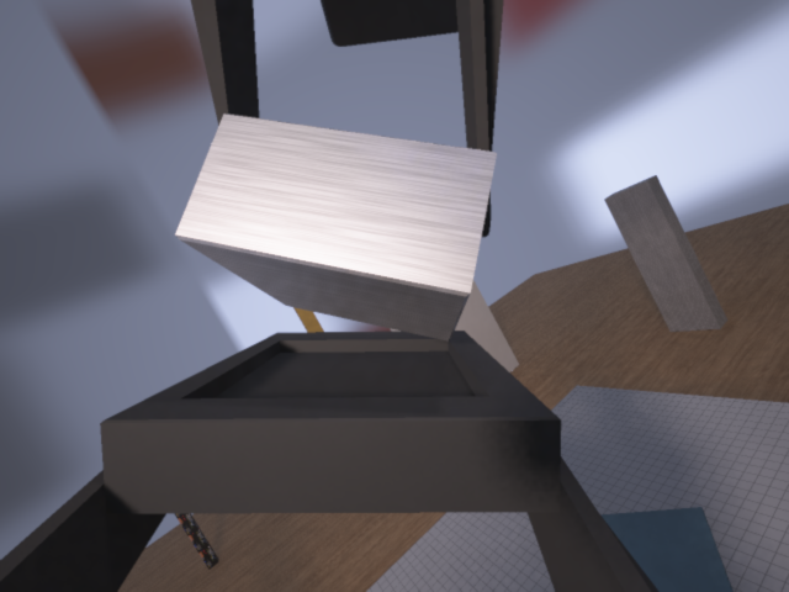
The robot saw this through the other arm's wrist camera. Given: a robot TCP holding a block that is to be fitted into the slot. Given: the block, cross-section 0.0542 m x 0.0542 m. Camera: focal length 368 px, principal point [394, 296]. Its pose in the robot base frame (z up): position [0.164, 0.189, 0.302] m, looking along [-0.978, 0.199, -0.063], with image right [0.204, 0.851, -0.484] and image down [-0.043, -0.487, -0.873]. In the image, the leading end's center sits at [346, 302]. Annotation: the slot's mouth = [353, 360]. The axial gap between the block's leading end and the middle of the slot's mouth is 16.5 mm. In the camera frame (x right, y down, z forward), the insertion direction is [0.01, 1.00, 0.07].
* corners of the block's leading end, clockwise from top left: [179, 239], [465, 296], [448, 341], [285, 305]
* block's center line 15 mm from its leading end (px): [361, 246]
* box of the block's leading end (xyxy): [179, 239, 465, 341]
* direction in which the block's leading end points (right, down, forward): [-0.23, 0.95, -0.23]
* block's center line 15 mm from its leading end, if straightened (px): [345, 240]
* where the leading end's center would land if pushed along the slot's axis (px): [347, 369]
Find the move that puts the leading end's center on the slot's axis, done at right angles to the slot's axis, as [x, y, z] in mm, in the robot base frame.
[-9.1, 2.4, -0.2]
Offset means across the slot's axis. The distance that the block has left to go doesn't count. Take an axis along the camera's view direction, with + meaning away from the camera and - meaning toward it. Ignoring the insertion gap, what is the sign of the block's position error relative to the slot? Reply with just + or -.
-
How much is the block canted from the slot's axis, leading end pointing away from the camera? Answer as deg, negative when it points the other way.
-16
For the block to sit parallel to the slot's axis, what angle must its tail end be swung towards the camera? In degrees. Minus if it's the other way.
+16
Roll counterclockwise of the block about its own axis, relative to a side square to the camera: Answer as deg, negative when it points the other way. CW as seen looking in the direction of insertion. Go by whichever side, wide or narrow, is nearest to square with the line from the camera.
-15
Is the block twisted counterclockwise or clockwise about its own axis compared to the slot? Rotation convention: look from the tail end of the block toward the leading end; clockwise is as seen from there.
clockwise
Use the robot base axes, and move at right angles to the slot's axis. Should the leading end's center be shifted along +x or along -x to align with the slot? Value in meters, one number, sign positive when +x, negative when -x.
-0.0091
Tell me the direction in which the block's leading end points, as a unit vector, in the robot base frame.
[0.14, -0.70, -0.70]
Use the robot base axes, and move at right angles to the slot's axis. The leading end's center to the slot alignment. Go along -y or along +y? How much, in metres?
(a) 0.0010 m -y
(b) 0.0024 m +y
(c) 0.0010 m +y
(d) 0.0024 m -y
b
